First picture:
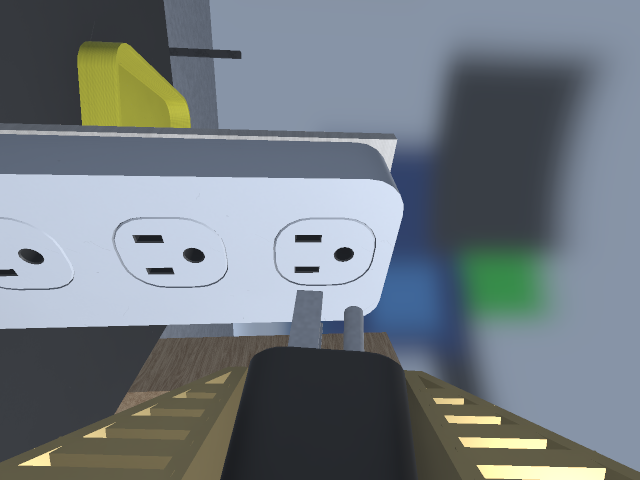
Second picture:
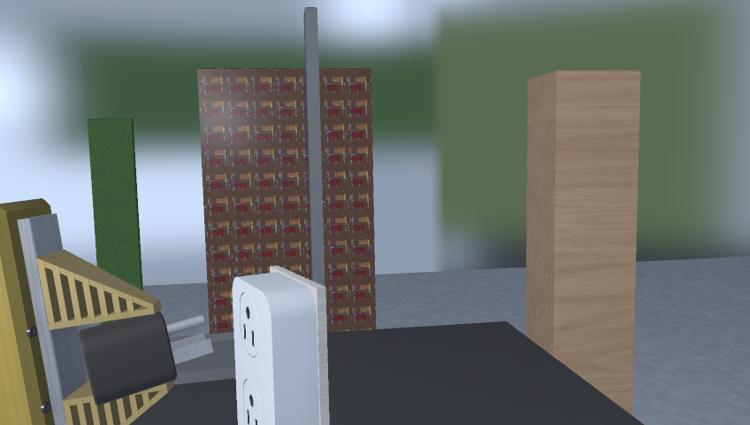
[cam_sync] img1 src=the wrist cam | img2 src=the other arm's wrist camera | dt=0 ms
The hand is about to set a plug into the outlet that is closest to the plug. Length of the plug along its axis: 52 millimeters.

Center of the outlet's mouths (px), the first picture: (324, 254)
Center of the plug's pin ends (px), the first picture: (330, 309)
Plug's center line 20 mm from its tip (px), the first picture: (325, 385)
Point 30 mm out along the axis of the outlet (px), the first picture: (334, 343)
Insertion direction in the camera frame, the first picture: [-0.07, -0.66, 0.75]
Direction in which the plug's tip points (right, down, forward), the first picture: [0.08, -0.65, 0.76]
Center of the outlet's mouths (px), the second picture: (248, 324)
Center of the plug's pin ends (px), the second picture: (207, 331)
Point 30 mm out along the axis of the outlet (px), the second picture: (185, 334)
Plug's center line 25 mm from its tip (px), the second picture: (152, 348)
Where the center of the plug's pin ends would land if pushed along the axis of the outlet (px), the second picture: (248, 324)
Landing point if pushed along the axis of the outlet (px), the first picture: (324, 255)
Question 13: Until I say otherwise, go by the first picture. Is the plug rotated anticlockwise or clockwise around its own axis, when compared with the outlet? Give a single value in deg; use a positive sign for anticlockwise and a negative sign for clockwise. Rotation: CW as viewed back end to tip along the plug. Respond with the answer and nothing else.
3
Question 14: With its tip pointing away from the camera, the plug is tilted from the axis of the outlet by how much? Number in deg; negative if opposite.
1
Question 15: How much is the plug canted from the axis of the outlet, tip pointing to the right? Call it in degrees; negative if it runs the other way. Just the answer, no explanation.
8
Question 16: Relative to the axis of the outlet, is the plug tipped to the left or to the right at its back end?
Left
